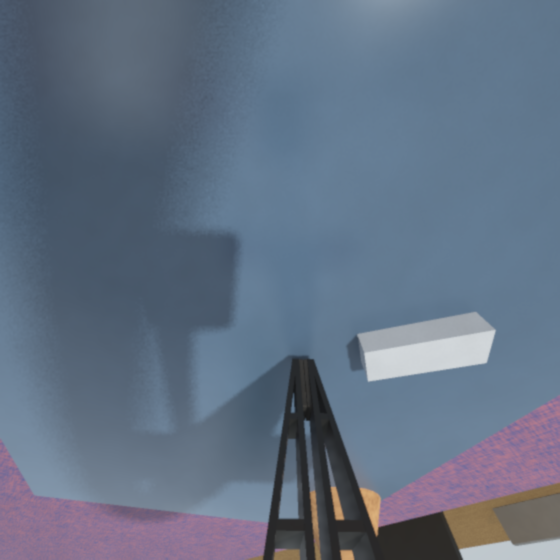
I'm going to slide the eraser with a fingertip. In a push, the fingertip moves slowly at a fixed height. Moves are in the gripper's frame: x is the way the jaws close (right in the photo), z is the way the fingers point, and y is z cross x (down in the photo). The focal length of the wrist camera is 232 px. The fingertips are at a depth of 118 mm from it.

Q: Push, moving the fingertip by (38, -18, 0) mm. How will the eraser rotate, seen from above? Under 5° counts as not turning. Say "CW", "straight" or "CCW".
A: CW

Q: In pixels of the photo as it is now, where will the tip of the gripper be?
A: (386, 342)

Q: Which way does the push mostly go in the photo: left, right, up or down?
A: right

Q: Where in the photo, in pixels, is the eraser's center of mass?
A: (419, 348)

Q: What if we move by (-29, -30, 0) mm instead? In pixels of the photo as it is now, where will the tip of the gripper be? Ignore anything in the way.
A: (241, 319)

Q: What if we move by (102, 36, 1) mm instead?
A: (468, 408)

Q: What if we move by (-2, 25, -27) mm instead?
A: (297, 450)

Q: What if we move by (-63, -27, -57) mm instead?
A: (62, 488)

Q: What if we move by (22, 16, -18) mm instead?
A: (348, 421)

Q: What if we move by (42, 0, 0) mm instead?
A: (385, 368)
